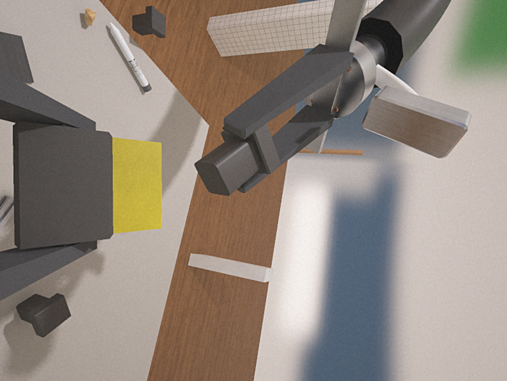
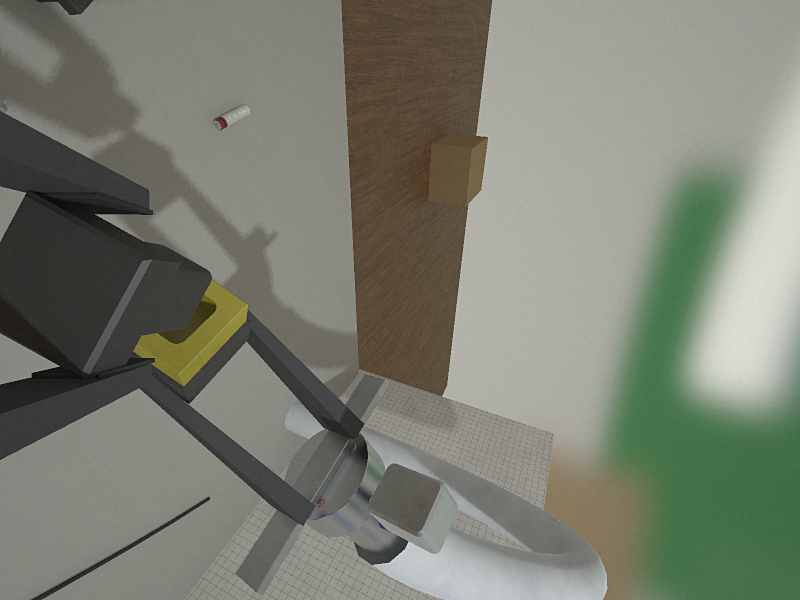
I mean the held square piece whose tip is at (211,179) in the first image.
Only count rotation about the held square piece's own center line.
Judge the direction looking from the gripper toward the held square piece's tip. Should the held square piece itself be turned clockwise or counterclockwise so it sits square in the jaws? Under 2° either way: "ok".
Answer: Counterclockwise
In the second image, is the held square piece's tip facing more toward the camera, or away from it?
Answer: Away
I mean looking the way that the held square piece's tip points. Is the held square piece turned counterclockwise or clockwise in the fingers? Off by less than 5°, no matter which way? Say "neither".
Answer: Clockwise
